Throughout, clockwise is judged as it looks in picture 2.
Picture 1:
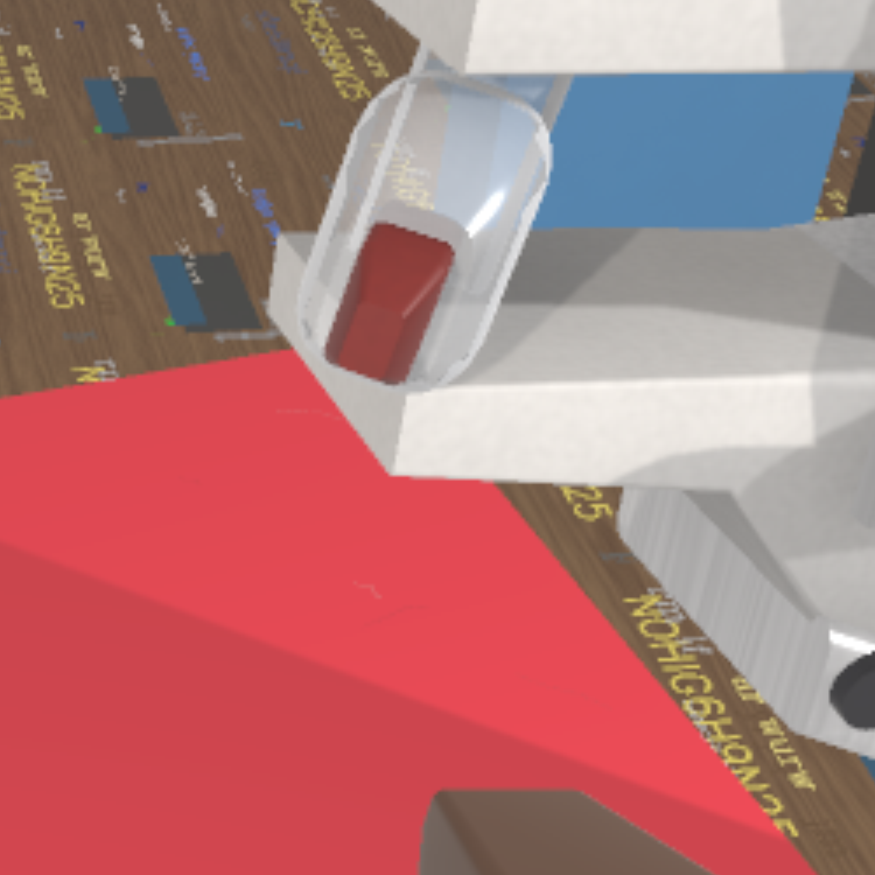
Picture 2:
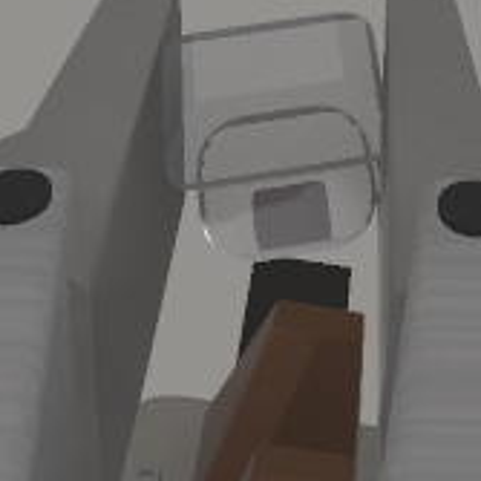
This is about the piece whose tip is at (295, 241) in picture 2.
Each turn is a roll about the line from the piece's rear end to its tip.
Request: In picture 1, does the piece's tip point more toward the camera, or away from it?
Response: toward
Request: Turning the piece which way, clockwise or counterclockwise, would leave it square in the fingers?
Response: clockwise
